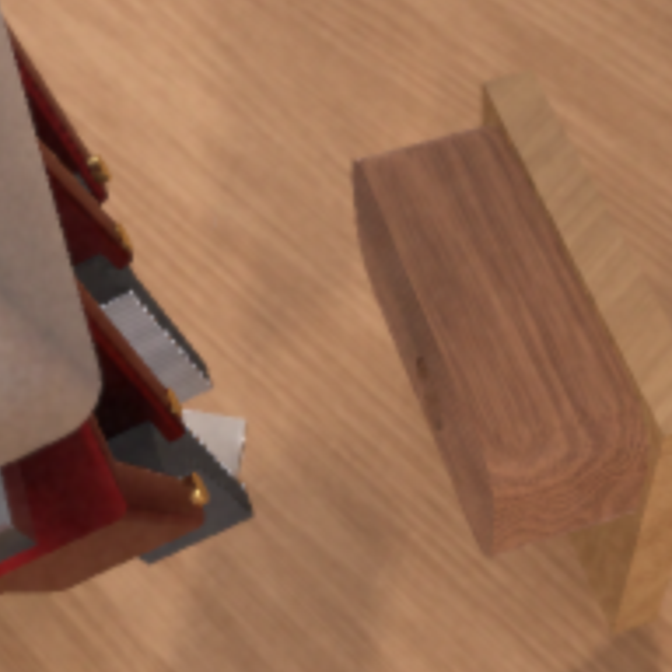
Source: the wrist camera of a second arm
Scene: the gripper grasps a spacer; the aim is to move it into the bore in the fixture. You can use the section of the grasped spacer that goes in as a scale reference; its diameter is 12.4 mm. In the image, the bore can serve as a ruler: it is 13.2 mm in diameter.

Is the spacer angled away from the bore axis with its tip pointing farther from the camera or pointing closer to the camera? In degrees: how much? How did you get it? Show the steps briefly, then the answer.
If it were straight, the spacer would be seen about 88° from end-on
It's seen about 93° from end-on
Its back end leans 93 - 88 = 5° farther from the camera, so its tip points closer to the camera
So: 5 degrees closer
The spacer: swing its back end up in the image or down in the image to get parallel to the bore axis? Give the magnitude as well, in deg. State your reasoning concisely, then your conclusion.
Tip at [241, 456]
10 mm back along its center line: [181, 446]
If it were straight, that would be at [183, 472]
The difference has a component of 26.1 px up in the image
At about 5.99 px/mm, that's 26.1 / 5.99 = 4.4 mm
Its back end leans asin(4.4 / 10) = 26° that way, so its tip points down in the image
So: 26 degrees down
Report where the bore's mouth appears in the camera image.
[429, 393]
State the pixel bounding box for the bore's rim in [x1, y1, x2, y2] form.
[417, 356, 442, 431]
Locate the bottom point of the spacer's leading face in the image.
[235, 492]
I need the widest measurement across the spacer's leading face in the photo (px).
73
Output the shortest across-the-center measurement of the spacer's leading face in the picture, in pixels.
4
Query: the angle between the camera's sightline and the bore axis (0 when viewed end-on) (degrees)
80
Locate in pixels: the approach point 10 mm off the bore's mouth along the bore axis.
[373, 410]
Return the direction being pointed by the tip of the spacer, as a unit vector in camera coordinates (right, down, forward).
[0.98, 0.16, 0.09]
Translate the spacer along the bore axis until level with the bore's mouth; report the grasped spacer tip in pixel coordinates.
[427, 401]
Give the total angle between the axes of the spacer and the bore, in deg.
26
